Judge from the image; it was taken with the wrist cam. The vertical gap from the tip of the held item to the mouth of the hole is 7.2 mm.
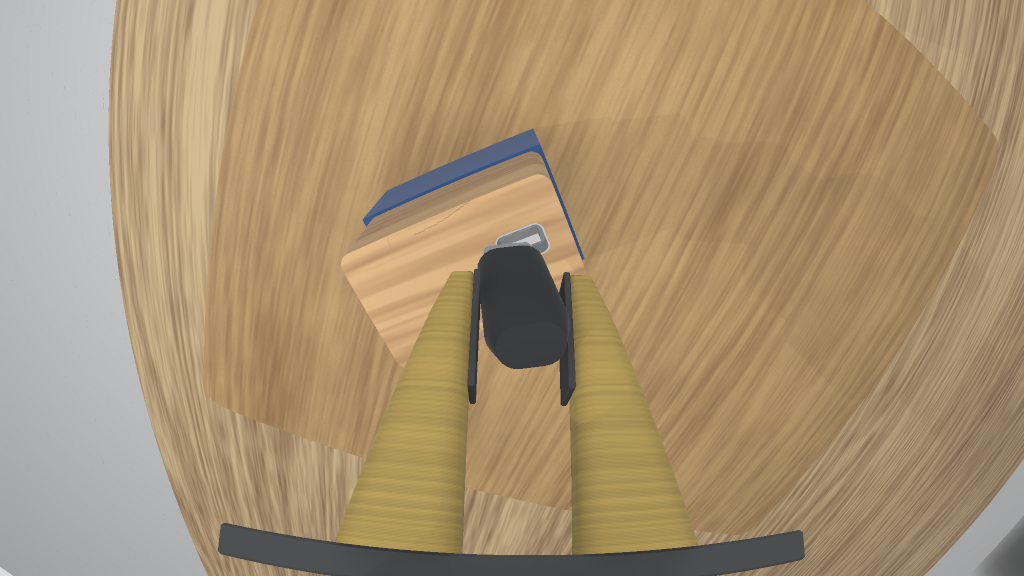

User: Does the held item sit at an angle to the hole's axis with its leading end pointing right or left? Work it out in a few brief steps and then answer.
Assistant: Leading end at x=508, y=257
30 mm back along its center line: x=522, y=310
If it were straight, that would be at x=509, y=313
The difference has a component of 12.9 px right
At about 4.88 px/mm, that's 12.9 / 4.88 = 2.6 mm
Its back end leans asin(2.6 / 30) = 5° that way, so its leading end points left
Answer: left

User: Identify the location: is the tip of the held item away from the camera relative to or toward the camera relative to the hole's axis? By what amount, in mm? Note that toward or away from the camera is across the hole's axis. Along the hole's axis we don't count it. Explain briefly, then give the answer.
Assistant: Leading end at x=508, y=257, hole at x=522, y=244
Gap along the axis ≈ 7.2 mm
Pushed straight in, it lands at x=507, y=247
Its miss has a component of 2.5 px away from the camera
Scale that way ≈ 3.42 px/mm
Offset = 2.5 / 3.42 = 0.7 mm
Answer: away, 0.7 mm

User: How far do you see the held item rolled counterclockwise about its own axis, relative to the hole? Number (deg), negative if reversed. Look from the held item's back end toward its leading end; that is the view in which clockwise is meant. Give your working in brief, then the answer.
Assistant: Across its leading end, its midline runs from x=484, y=260 to x=531, y=255
Matched to the hole, that would run from x=486, y=267 to x=530, y=248
So it's rolled about 18° clockwise
Answer: -18

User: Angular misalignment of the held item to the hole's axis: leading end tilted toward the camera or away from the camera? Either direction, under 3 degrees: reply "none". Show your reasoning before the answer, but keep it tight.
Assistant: If it were straight, the held item would be seen about 22° from end-on
It's seen about 22° from end-on
Its back end leans 22 - 22 = 0°
Answer: none

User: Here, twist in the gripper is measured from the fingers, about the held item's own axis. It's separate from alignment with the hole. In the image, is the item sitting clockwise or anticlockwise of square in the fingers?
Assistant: anticlockwise

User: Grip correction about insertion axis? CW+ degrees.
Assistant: +7°
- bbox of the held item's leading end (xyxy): [482, 241, 532, 274]
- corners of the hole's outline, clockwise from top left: x=494, y=239, x=539, y=222, x=550, y=249, x=506, y=265
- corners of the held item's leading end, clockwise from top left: x=482, y=246, x=530, y=241, x=532, y=269, x=485, y=274
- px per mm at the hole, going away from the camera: 3.4
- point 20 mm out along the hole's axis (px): x=525, y=274
